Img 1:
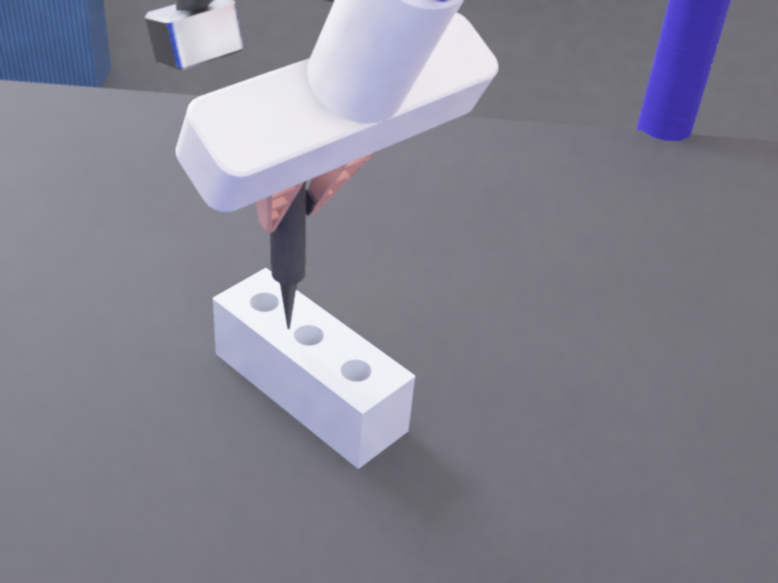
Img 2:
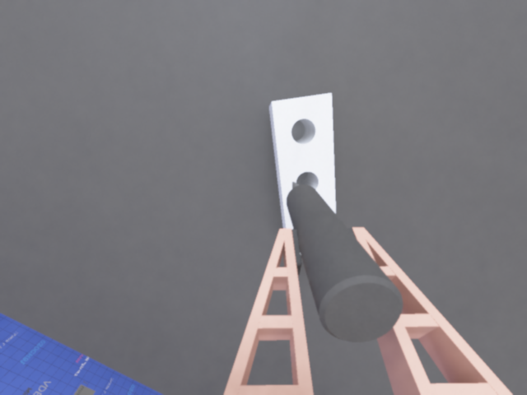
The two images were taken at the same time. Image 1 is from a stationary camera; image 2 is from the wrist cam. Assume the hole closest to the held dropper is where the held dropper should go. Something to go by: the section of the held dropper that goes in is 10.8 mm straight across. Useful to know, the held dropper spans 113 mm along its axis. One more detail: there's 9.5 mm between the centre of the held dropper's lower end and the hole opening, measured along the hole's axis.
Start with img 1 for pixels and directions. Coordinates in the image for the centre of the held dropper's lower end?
(288, 328)

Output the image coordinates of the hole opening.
(308, 335)

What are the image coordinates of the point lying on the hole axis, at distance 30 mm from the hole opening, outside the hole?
(310, 294)

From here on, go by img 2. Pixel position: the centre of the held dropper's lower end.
(293, 182)

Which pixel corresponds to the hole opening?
(307, 182)

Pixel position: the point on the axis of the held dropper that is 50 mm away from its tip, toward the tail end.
(306, 208)

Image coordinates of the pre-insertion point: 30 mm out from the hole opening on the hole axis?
(317, 194)

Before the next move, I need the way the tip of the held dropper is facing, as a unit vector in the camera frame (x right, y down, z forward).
[0.00, -0.31, 0.95]

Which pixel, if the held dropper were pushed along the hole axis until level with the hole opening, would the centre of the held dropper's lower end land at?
(291, 179)

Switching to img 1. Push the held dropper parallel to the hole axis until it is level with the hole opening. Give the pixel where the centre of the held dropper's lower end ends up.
(288, 341)

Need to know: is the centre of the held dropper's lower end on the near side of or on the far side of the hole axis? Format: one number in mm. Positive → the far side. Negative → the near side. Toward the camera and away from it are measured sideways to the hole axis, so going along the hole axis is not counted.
-5

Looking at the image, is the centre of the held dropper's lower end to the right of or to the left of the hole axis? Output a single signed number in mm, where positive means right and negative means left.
-11

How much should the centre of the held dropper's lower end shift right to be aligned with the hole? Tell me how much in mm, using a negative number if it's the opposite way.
11
